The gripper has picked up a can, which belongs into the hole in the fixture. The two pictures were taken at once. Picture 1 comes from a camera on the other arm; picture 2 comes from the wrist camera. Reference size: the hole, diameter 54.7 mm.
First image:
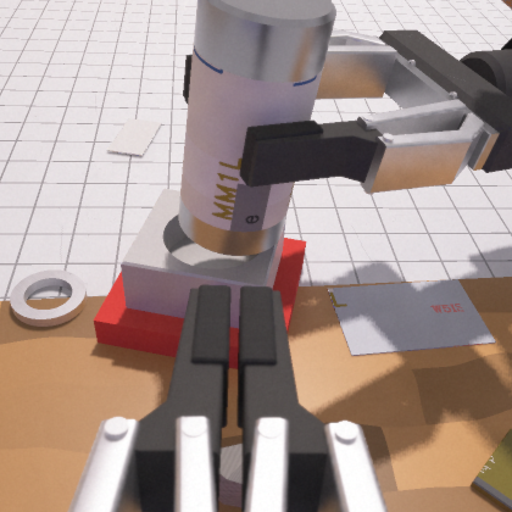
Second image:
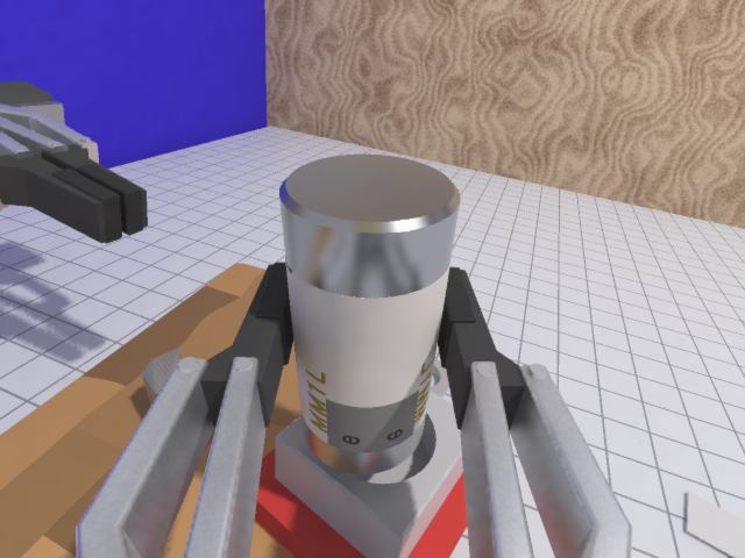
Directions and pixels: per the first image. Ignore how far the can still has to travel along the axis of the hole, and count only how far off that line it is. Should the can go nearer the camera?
No
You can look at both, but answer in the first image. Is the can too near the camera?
Yes
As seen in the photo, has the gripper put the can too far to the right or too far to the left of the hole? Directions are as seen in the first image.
It has put it too far to the right.
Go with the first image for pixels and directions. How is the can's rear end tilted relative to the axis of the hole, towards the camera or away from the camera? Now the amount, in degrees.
towards, 2°
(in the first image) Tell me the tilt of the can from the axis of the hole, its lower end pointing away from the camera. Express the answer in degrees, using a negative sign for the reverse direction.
2
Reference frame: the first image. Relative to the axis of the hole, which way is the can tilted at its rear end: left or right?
right
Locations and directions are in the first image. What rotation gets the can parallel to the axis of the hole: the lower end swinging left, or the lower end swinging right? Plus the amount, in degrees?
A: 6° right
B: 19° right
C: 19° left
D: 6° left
A
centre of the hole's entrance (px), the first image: (214, 235)
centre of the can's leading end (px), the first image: (230, 223)
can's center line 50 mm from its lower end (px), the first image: (245, 137)
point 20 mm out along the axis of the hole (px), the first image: (215, 204)
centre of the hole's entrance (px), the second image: (378, 429)
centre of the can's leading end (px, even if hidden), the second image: (363, 419)
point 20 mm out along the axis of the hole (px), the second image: (384, 399)
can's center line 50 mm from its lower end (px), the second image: (366, 337)
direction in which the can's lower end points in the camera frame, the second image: [-0.05, 0.82, 0.57]
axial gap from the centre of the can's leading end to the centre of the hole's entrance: 12.1 mm
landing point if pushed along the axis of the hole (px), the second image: (361, 437)
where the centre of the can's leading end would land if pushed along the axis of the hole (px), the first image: (229, 242)
